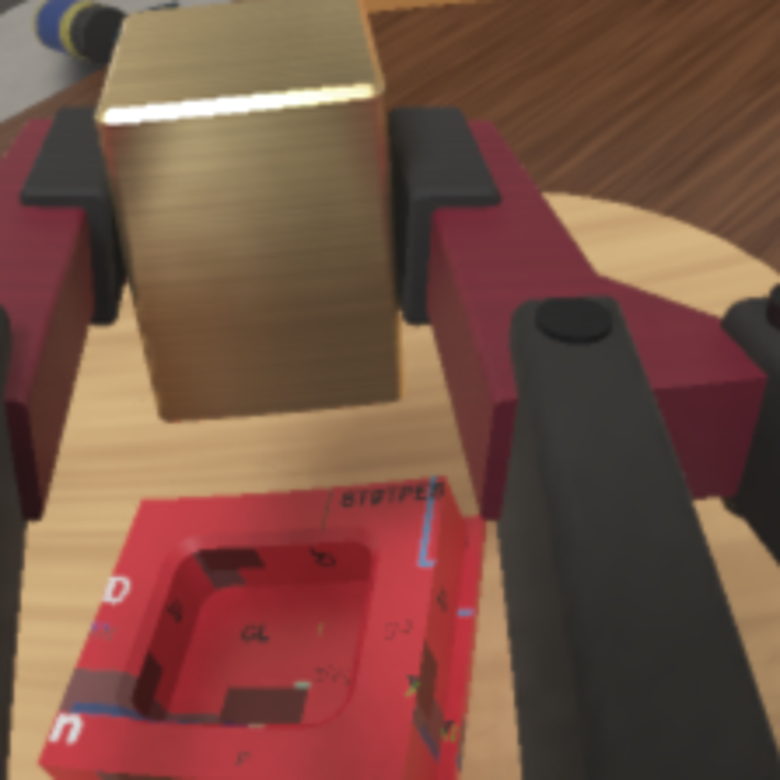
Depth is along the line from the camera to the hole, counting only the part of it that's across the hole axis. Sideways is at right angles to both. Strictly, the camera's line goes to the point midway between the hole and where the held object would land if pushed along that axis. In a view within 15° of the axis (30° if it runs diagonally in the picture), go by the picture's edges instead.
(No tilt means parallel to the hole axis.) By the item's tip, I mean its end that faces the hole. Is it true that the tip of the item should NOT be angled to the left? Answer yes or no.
yes
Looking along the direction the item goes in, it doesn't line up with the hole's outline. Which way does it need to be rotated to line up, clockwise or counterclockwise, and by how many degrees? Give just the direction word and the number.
clockwise 13.7
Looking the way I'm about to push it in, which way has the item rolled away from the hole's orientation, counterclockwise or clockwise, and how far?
Counterclockwise, 13.7°.
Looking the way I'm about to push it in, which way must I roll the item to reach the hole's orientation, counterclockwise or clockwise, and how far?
Clockwise, 13.7°.
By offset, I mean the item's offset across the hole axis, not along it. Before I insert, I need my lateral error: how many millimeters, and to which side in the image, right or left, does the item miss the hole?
17.1 mm, right
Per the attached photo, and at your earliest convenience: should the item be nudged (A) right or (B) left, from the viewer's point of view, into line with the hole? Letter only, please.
B
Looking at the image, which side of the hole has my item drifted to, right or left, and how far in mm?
Right, 17.1 mm
